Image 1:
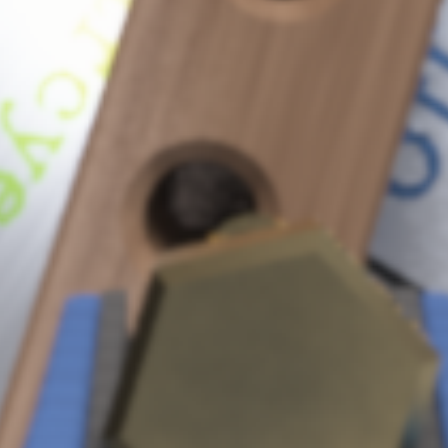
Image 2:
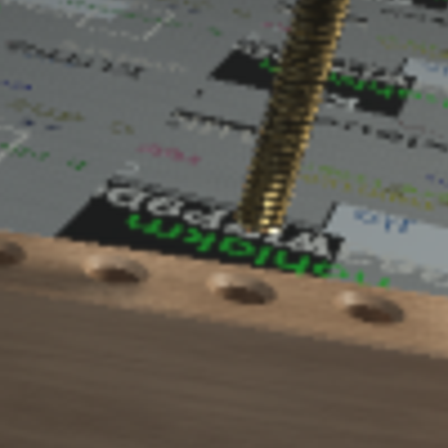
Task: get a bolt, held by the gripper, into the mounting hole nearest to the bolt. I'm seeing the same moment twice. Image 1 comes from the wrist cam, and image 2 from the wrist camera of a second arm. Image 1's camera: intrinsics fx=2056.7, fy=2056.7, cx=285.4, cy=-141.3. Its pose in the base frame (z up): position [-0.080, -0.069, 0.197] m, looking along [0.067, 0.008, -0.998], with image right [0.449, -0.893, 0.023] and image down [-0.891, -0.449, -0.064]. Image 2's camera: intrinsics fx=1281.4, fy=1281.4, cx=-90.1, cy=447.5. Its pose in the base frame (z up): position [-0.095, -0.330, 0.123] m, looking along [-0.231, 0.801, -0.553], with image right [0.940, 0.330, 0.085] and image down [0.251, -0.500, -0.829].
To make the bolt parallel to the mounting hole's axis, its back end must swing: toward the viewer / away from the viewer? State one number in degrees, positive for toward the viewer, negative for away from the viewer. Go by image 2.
1
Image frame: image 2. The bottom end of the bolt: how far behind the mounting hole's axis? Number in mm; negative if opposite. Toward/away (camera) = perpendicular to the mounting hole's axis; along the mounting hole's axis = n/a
-6
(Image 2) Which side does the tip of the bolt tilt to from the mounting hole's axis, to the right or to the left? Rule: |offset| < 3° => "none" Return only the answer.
none
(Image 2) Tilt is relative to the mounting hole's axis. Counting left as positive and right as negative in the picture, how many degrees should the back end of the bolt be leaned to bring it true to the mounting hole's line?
2°
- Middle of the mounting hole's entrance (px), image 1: (200, 220)
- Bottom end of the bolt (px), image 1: (257, 273)
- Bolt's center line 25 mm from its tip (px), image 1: (261, 308)
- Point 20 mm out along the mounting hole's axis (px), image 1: (196, 247)
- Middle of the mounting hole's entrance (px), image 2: (241, 288)
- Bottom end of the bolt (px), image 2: (257, 223)
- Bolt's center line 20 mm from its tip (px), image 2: (286, 126)
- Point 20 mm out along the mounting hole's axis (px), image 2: (264, 199)
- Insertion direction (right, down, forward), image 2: [-0.09, 0.83, 0.55]
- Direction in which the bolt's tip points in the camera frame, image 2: [-0.12, 0.83, 0.55]
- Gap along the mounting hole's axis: 17 mm
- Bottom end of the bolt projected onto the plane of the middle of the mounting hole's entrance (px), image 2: (238, 299)
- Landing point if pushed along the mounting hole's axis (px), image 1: (255, 248)
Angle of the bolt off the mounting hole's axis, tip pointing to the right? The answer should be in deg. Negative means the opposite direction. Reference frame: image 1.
0
